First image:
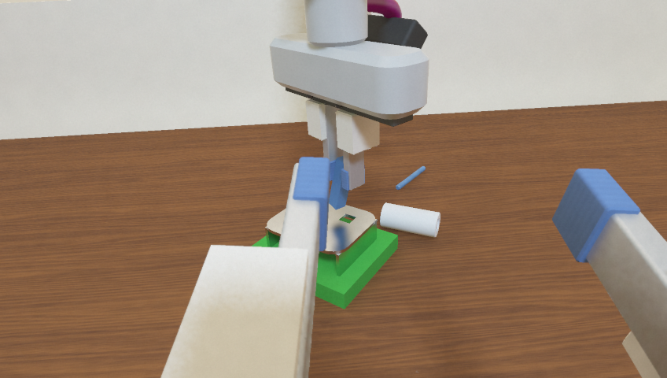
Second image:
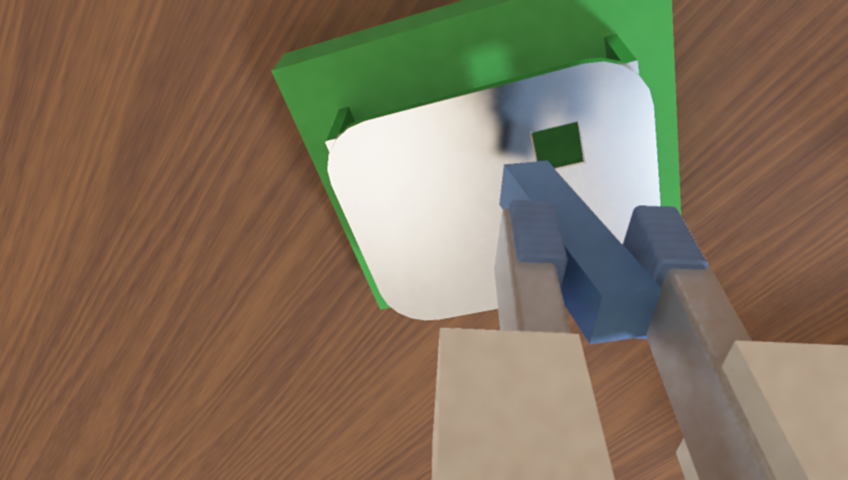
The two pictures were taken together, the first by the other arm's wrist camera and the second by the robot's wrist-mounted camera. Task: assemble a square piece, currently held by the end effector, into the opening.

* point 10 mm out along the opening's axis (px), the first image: [346, 208]
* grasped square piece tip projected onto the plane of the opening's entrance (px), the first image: [337, 215]
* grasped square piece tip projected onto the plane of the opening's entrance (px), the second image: [518, 159]
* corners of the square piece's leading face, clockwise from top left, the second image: [503, 164], [547, 160], [540, 200], [499, 204]
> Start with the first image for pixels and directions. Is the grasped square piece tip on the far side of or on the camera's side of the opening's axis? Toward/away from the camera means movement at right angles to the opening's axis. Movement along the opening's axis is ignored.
far side
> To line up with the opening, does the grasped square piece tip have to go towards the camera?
yes
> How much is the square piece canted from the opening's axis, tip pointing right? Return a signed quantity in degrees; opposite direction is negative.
-11
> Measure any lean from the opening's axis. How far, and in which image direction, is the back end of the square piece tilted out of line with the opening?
11° to the right
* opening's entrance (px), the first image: [347, 218]
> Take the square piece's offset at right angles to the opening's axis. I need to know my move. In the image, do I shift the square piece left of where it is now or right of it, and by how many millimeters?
Right of it, 8.3 mm
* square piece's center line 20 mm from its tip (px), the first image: [340, 185]
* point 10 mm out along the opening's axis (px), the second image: [564, 168]
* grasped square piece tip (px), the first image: [336, 204]
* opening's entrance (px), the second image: [558, 148]
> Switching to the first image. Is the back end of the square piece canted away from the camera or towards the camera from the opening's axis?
towards
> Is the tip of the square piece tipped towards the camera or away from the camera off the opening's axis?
away
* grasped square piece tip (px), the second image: [522, 182]
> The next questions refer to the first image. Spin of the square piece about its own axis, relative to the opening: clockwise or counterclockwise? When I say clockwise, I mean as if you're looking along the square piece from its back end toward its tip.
clockwise
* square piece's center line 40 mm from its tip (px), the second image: [607, 294]
